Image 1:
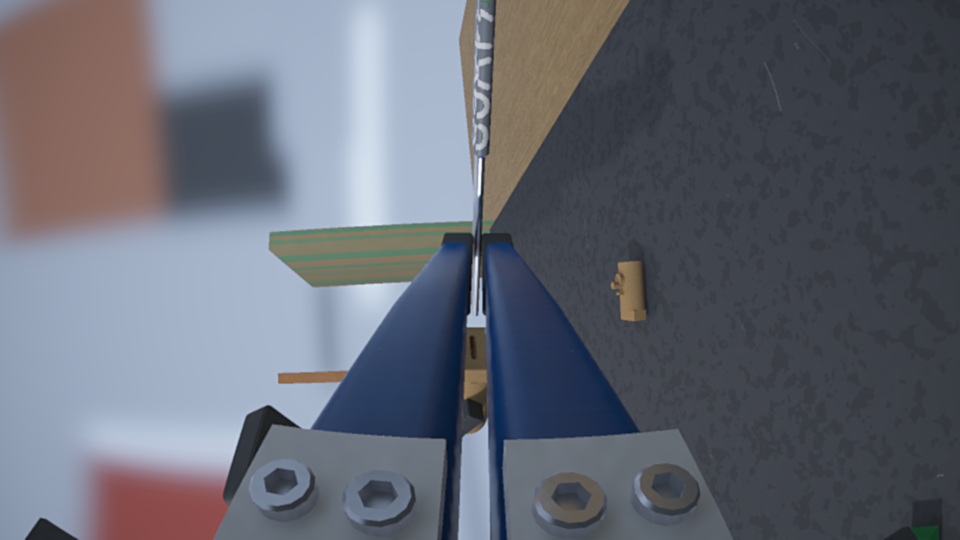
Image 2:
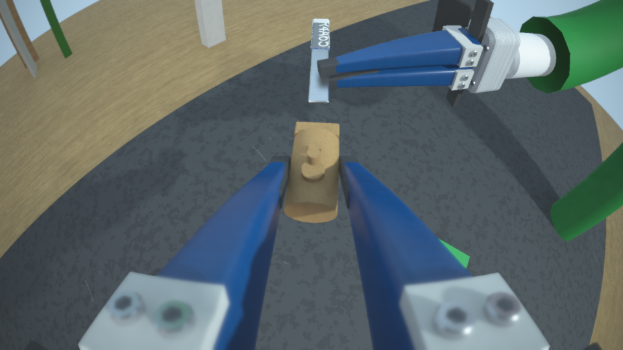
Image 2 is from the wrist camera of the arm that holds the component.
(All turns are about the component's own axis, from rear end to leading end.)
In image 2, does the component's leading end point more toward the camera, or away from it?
away
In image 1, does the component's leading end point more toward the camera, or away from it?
toward
